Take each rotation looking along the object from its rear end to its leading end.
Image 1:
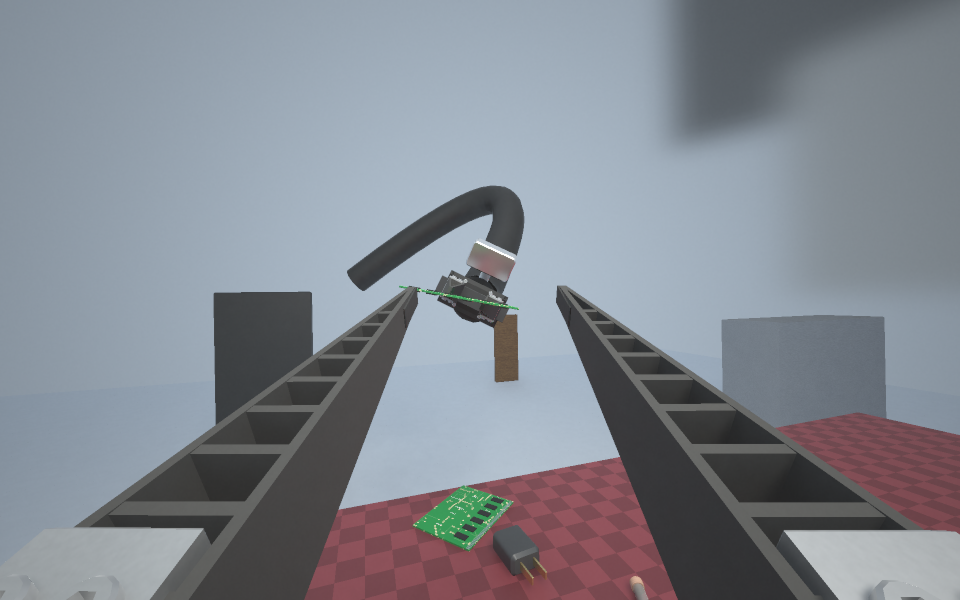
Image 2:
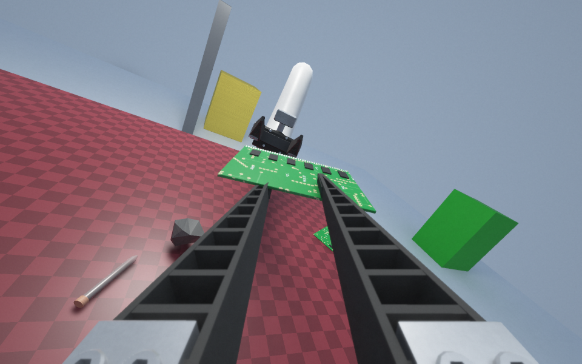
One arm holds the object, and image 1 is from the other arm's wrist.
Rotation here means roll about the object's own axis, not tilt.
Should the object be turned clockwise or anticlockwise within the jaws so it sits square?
Anticlockwise
